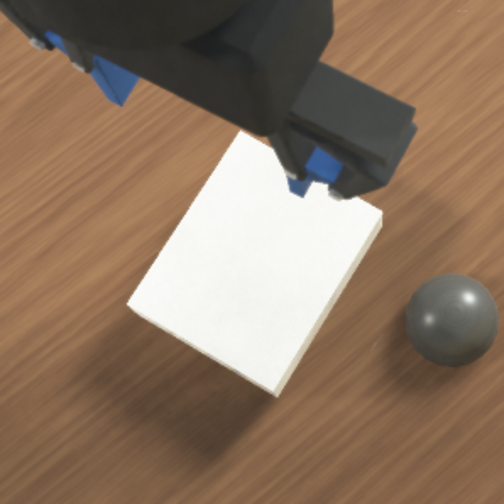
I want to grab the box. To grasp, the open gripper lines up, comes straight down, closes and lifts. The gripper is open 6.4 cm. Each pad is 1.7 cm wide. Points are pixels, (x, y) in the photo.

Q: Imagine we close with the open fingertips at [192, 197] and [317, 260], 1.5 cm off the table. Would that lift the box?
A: No
